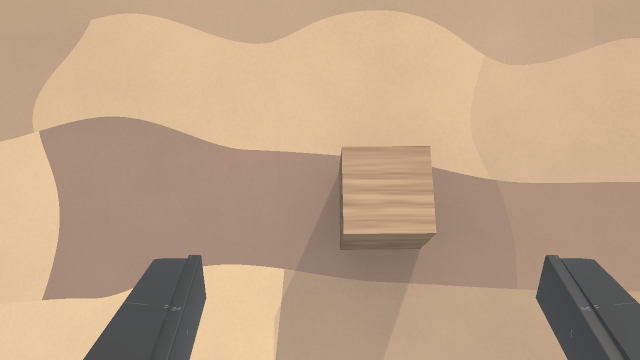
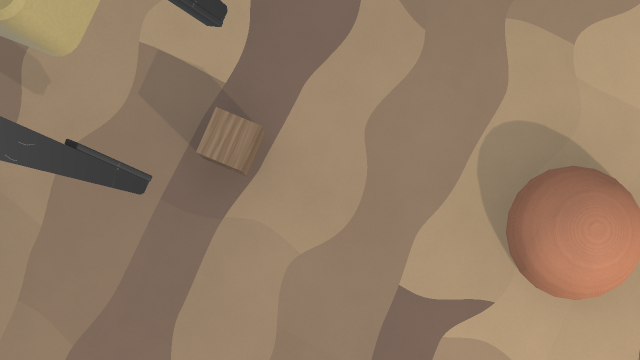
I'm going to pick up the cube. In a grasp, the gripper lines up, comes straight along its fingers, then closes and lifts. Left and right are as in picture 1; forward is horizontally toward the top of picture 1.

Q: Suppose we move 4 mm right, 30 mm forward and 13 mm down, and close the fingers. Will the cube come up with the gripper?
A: Yes

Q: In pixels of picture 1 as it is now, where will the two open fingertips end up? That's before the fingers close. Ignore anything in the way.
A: (240, 150) and (519, 151)
